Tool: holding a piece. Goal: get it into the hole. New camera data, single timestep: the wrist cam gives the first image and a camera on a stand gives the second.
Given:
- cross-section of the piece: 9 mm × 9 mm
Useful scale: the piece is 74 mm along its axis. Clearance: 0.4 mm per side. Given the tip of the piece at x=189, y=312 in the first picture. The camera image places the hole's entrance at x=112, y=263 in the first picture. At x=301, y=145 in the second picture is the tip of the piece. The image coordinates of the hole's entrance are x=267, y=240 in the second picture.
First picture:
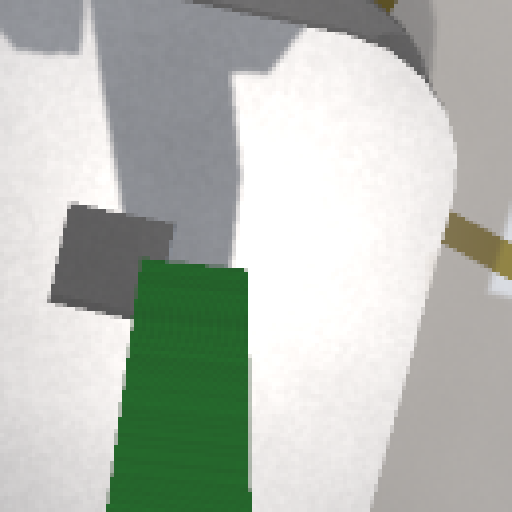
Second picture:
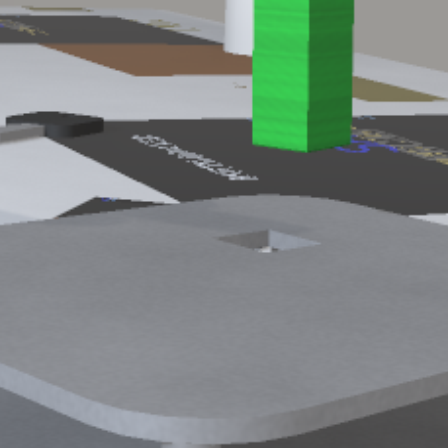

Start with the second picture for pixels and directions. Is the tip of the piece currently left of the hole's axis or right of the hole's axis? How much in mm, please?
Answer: right, 3.8 mm
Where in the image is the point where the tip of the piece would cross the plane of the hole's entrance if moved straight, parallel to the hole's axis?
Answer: x=297, y=233
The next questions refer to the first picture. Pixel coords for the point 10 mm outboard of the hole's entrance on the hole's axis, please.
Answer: x=108, y=305
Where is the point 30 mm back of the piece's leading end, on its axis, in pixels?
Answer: x=179, y=465
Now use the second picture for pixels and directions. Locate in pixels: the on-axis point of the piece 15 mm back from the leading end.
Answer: x=303, y=27
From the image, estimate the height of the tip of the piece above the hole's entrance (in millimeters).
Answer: 11.5 mm
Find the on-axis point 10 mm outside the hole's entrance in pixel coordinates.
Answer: x=270, y=162
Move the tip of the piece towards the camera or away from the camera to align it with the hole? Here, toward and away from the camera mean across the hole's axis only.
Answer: towards
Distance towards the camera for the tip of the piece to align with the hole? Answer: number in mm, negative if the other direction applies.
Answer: 5.7
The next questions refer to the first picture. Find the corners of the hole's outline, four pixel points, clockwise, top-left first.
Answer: x=69, y=201, x=177, y=224, x=154, y=324, x=48, y=302
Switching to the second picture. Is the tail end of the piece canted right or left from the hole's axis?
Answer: left
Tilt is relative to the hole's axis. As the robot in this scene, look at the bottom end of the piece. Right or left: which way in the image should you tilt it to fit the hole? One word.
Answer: left
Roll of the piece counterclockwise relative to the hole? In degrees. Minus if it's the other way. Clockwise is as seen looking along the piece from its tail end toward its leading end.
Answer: 7
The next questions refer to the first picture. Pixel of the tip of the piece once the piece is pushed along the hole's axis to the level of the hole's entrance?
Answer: x=188, y=263
